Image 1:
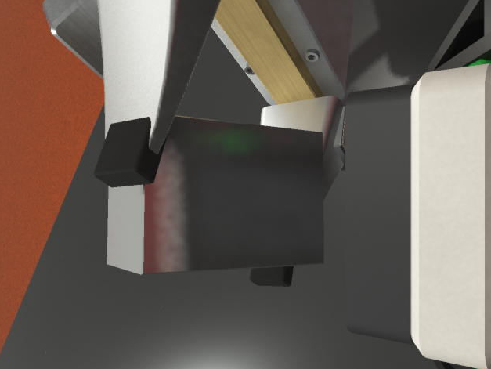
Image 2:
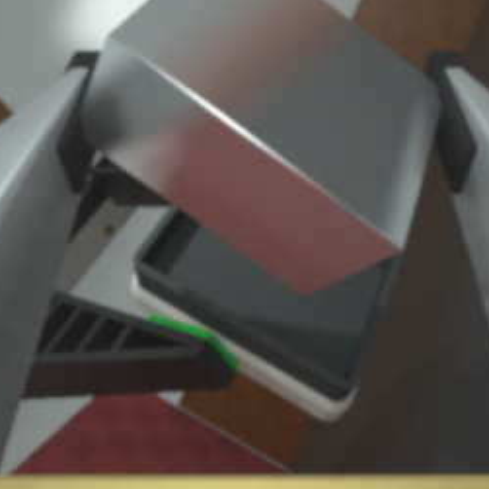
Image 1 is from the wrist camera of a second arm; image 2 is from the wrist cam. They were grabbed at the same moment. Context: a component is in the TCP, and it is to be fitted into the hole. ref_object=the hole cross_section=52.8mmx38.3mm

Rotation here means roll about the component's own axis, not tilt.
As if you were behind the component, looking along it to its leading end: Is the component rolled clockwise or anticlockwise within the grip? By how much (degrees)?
Clockwise, 26.8°
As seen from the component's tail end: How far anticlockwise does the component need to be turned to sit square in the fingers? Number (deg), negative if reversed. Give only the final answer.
26.8
